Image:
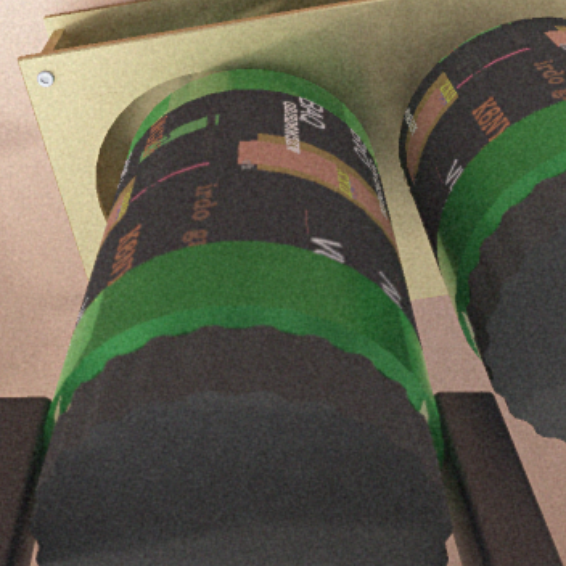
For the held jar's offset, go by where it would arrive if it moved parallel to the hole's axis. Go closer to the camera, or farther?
Farther.
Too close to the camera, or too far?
Too close.
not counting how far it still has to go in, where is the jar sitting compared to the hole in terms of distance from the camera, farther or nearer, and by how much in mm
nearer, 3.0 mm
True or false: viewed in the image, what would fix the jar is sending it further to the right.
False
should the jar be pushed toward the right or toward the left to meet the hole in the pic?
toward the left
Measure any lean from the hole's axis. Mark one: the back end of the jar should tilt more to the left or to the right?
right
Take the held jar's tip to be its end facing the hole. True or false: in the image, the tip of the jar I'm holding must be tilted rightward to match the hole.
False
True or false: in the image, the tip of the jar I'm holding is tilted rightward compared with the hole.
True
